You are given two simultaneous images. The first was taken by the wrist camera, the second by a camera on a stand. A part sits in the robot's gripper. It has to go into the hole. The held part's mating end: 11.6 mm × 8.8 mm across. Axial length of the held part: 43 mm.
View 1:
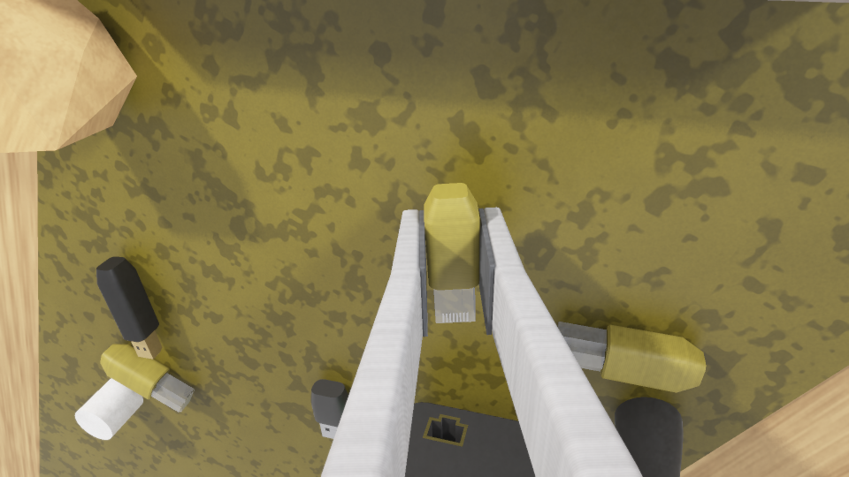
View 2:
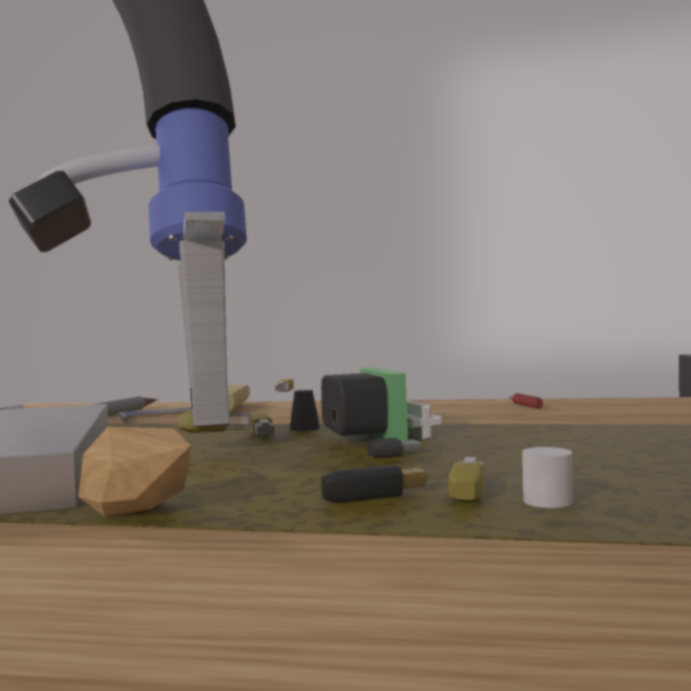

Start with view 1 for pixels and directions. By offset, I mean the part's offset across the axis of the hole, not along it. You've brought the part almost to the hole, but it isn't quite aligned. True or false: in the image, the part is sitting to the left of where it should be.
False
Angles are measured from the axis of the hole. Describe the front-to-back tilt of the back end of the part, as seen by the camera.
Leaning toward the camera
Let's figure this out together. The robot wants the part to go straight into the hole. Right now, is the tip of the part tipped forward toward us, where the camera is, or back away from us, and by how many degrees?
Back away from us, 2 degrees.
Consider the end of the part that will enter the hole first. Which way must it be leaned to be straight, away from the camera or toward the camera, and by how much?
Toward the camera, 2°
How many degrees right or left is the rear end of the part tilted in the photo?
2° left.
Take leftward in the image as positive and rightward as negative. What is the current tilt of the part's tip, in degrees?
-2°
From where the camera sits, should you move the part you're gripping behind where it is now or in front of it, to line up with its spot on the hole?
Behind
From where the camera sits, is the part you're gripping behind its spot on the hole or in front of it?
In front
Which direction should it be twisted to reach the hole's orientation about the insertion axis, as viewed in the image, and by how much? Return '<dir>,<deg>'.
clockwise,17
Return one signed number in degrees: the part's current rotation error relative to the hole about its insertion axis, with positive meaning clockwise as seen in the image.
-17
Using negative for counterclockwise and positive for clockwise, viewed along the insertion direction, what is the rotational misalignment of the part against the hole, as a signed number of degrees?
-17°
